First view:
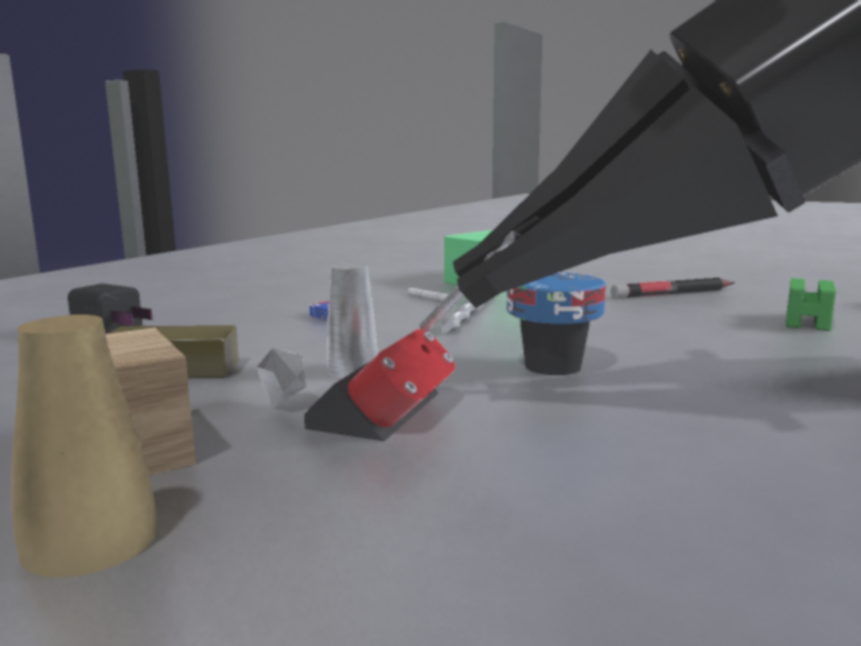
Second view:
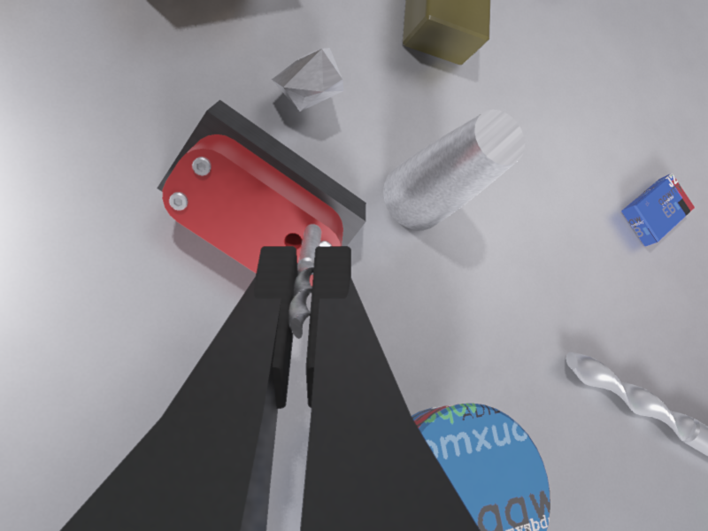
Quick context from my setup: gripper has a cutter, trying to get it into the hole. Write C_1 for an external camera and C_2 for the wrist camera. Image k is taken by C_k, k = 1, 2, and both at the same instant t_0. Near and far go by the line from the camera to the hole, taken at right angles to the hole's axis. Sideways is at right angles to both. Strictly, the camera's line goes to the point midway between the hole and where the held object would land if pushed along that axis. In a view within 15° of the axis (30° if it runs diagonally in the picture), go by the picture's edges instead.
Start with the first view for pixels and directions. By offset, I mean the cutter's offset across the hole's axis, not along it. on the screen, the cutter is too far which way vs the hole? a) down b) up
b
